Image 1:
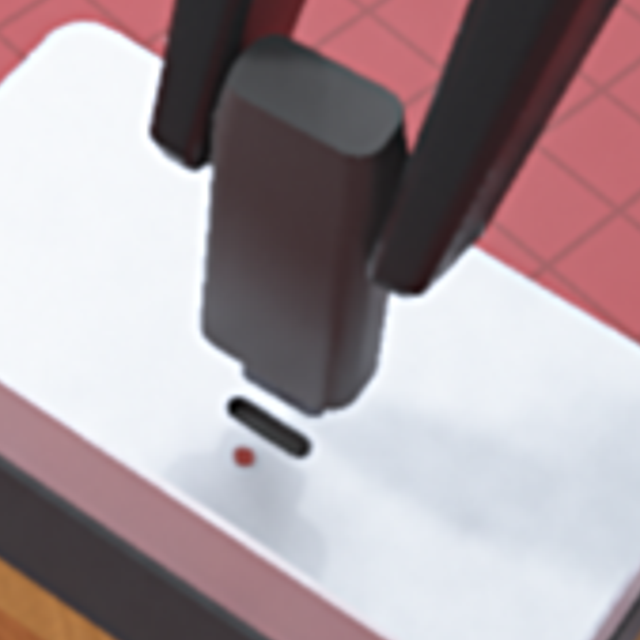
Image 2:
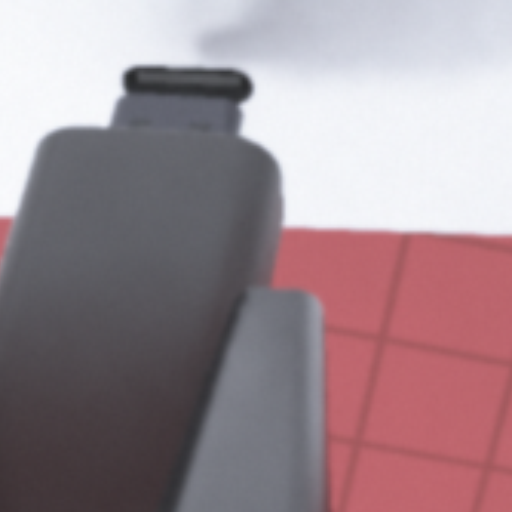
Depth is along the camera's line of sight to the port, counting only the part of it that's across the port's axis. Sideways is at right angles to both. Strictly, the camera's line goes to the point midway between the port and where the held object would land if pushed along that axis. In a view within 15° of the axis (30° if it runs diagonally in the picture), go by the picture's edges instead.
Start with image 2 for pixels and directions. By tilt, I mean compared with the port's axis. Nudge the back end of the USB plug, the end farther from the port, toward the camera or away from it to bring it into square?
Toward the camera

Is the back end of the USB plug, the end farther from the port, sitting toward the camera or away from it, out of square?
Away from it

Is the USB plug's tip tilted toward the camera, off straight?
Yes.

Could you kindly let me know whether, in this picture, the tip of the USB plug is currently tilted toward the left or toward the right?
The tip is tilted toward the right.

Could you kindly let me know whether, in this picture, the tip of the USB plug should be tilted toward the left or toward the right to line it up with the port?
The tip should be tilted toward the left.

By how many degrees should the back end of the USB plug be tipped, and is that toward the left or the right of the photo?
2°, toward the right.

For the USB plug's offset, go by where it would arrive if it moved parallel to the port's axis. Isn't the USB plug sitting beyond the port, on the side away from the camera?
No

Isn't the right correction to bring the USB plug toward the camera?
No
